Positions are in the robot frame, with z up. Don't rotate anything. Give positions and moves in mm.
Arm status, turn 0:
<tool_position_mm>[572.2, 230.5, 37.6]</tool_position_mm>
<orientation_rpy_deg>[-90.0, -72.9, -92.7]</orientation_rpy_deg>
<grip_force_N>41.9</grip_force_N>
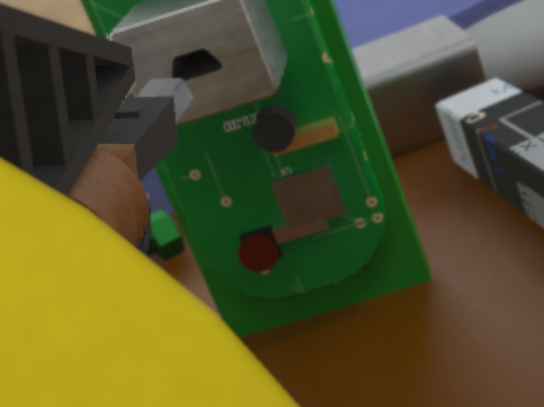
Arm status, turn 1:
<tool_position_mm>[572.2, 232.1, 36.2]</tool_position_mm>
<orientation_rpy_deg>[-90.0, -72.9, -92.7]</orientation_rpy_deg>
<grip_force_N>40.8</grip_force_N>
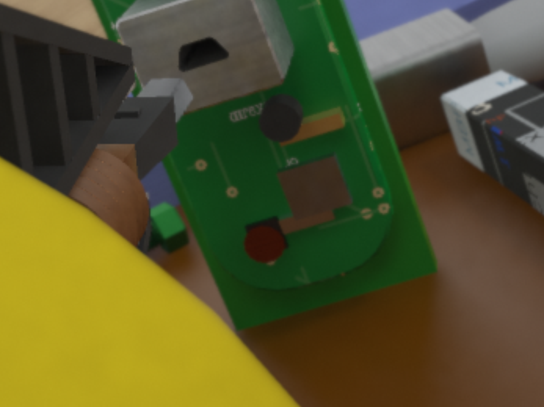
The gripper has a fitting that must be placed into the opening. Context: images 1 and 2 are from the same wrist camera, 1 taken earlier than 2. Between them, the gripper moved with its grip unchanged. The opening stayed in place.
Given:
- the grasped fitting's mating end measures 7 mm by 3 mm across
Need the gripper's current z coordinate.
36.2 mm

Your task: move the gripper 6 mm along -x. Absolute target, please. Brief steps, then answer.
Now at [572.2, 232.1, 36.2]
Move by [-6.0, 0.0, 0.0]
x: 572.2 - 6.0 = 566.2
y: 232.1 + 0.0 = 232.1
z: 36.2 + 0.0 = 36.2
Answer: [566.2, 232.1, 36.2]
